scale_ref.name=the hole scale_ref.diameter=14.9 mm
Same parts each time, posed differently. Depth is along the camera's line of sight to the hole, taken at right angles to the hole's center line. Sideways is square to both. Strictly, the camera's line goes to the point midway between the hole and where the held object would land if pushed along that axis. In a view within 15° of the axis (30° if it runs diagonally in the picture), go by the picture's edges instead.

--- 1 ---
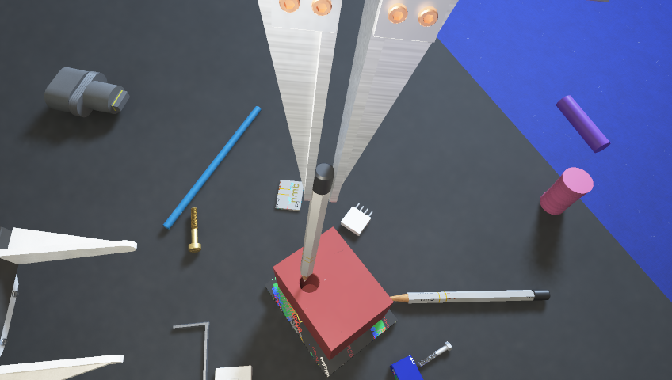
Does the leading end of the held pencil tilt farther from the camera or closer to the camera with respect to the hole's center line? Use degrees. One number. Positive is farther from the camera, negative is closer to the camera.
-2.1

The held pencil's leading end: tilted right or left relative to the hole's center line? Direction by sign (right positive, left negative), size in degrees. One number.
-5.0

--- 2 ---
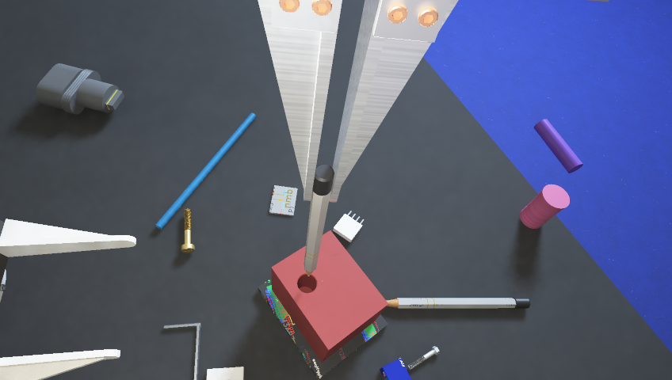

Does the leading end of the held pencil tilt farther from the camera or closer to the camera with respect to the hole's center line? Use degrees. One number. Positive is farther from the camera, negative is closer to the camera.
2.1

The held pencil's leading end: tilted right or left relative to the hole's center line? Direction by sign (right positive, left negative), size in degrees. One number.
0.9

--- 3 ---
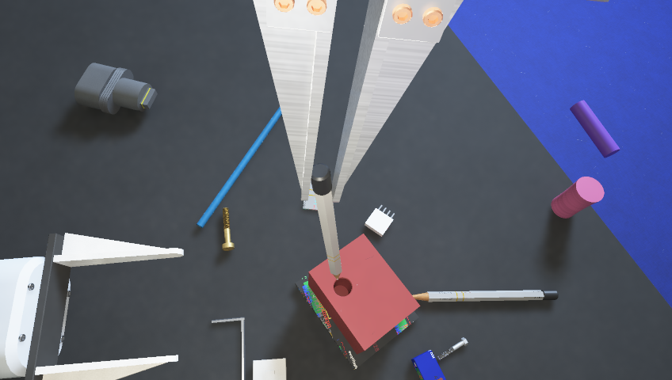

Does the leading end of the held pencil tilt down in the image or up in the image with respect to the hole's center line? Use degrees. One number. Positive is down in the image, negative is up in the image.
6.4

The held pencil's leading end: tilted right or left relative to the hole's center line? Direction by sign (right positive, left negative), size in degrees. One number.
7.0

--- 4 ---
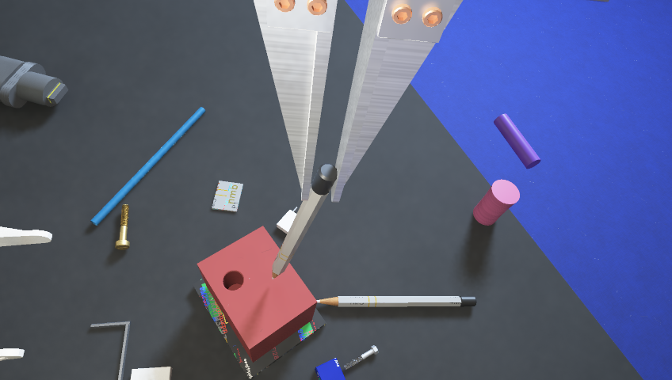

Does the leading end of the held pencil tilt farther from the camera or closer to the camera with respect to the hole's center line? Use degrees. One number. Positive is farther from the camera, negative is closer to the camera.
2.3

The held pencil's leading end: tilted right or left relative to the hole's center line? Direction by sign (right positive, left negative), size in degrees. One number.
-9.6

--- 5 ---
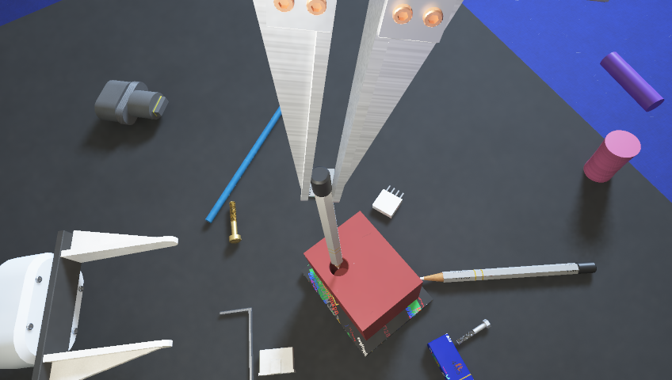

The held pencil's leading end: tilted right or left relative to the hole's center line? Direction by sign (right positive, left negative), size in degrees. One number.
-2.7

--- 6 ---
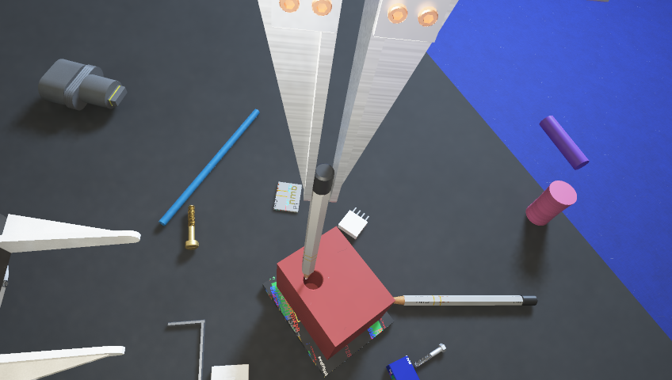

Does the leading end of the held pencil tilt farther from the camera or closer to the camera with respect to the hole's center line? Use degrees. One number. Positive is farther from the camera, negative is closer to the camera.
0.8

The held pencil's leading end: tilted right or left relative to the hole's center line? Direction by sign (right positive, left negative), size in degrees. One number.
0.3

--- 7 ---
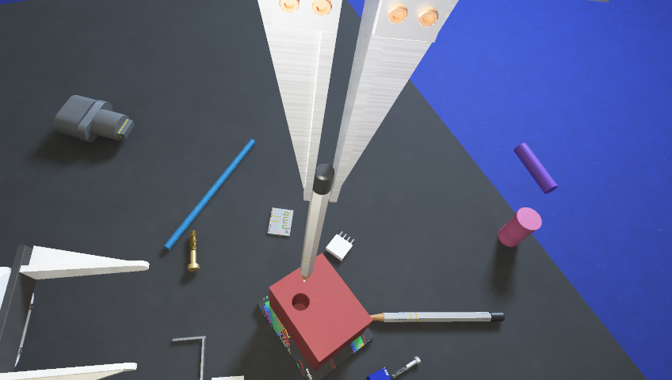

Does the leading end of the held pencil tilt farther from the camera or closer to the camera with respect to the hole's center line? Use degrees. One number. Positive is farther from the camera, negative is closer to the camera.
0.0

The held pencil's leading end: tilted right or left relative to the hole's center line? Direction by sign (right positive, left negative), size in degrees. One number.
0.0

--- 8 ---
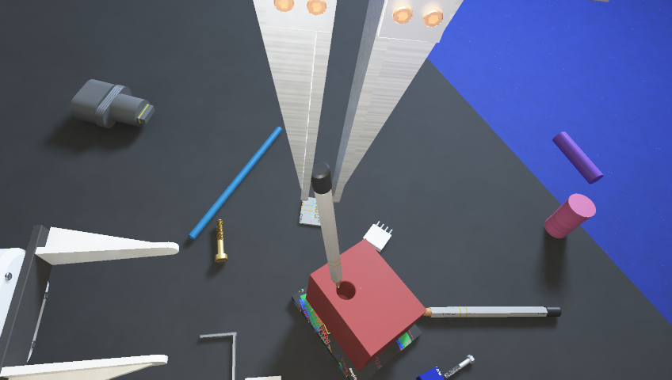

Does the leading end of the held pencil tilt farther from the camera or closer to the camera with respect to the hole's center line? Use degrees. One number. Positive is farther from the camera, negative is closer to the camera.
4.4

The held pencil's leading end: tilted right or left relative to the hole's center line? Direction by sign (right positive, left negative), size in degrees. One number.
9.8
